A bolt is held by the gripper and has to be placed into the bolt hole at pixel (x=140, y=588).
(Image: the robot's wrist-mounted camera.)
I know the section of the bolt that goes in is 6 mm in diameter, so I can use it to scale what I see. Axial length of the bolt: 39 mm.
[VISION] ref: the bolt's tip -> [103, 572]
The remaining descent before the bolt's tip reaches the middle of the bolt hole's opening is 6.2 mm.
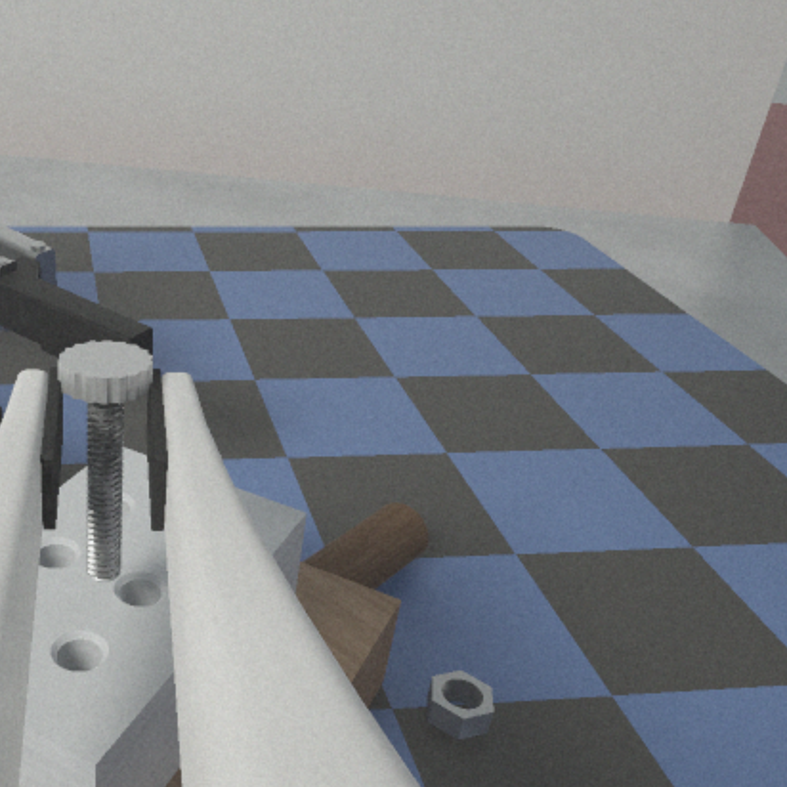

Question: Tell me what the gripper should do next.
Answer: Swing the bolt's back end 3° towards the camera, pivoting on its tip. Move the bolt 6 mm right and 3 mm away from the camera. Then slide it straight in.
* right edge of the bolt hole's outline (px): [161, 589]
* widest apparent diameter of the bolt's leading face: 34 px
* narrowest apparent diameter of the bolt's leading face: 20 px
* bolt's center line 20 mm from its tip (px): [104, 470]
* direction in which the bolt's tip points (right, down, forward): [-0.03, 0.88, 0.47]
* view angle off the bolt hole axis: 50°
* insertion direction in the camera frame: [-0.04, 0.85, 0.52]
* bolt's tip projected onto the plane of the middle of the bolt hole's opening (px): [103, 600]
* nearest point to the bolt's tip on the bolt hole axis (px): [141, 561]
